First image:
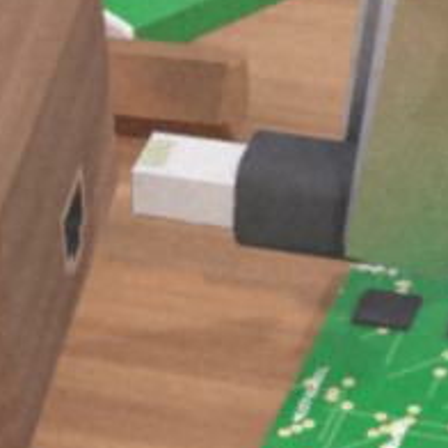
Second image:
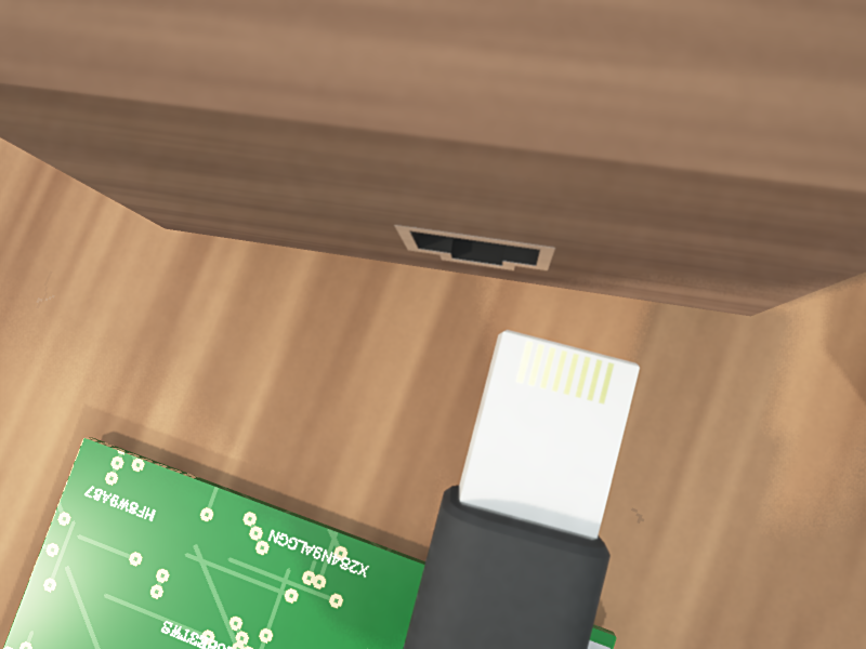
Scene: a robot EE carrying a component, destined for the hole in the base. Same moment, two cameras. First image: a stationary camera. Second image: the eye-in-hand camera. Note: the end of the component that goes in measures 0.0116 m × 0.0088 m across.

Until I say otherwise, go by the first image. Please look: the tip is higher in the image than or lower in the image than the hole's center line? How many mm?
higher, 7.0 mm
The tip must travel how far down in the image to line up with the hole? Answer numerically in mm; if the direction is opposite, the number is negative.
7.0
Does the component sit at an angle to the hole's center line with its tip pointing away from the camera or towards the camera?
away
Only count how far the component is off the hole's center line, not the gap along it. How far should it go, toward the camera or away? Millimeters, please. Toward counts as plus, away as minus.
+6.7 mm
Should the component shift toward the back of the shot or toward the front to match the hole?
Toward the front
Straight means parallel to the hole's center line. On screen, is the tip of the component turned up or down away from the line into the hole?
up
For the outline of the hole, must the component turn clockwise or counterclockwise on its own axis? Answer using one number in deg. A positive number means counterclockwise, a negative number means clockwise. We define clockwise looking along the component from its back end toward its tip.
5
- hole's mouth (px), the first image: (73, 220)
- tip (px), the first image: (141, 172)
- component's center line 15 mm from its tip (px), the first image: (245, 186)
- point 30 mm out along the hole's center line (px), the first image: (287, 228)
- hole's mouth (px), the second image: (475, 248)
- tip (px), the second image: (565, 347)
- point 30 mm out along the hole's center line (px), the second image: (421, 573)
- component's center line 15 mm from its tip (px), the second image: (523, 513)
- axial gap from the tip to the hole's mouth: 8.1 mm
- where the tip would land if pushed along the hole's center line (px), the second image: (578, 258)
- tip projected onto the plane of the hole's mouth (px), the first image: (85, 169)
